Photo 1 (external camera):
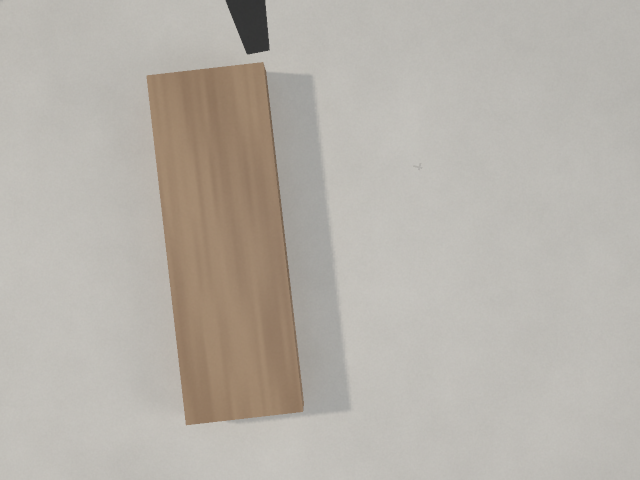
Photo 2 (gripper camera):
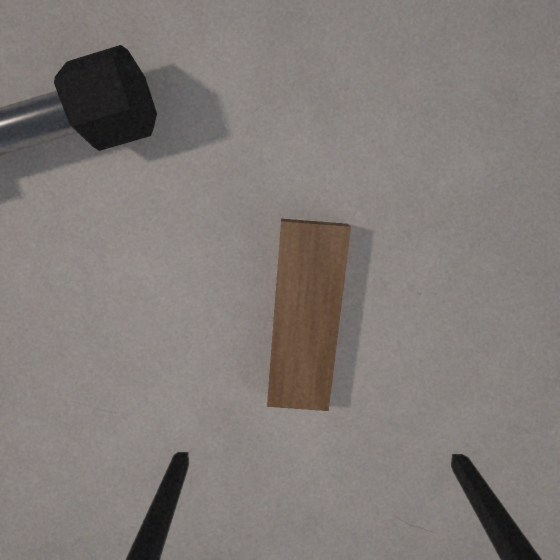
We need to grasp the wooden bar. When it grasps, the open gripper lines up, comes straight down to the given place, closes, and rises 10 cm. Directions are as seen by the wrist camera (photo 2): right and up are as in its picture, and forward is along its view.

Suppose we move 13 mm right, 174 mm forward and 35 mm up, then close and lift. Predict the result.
It's held firmly, and lifts cleanly.

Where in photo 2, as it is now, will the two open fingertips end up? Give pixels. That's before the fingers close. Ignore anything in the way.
(262, 298) and (365, 299)

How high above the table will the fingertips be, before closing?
5 mm
